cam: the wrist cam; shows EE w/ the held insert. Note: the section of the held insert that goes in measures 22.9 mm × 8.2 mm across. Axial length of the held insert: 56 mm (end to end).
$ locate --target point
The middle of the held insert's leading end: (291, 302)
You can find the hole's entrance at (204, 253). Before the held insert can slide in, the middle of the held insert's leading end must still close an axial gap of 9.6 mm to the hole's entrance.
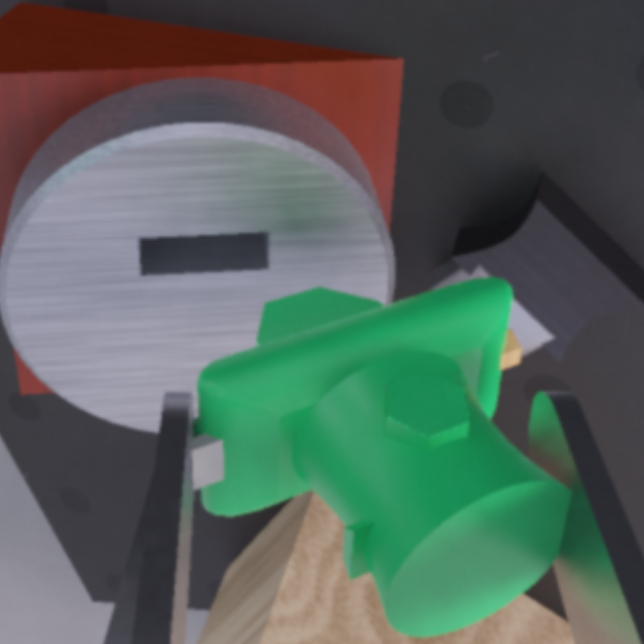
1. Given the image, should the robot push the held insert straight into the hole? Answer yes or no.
No. Tilt the held insert's back end 20 deg left, pivoting on its tip. Shift the held insert 14.2 mm left and 5.4 mm towards the camera. Then push it straight in.

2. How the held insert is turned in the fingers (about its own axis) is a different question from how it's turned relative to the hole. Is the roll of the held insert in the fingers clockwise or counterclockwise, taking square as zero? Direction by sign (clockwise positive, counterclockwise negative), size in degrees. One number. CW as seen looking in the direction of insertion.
0

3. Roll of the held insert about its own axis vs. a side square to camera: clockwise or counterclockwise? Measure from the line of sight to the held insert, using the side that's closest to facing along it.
clockwise
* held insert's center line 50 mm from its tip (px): (456, 522)
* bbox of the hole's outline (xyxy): [137, 231, 269, 276]
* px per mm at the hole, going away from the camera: 4.5
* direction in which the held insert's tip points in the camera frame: [-0.41, -0.45, 0.79]
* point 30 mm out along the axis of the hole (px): (212, 374)
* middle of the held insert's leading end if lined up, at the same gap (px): (206, 288)
